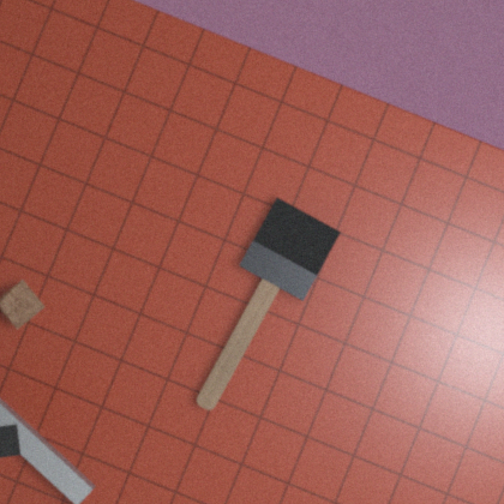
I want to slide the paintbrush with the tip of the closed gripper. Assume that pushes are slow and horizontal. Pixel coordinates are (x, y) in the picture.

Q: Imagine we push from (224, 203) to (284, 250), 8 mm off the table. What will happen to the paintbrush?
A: It slides, and turns clockwise by about 15° (seen from above).
